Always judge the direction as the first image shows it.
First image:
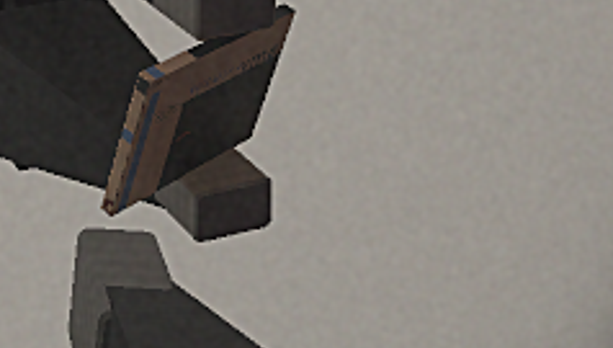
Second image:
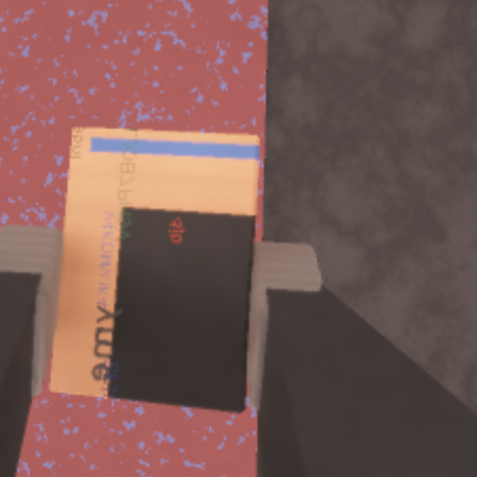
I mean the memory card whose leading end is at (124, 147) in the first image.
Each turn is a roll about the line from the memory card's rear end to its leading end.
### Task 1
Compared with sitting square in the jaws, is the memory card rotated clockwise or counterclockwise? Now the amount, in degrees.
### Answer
clockwise, 18°
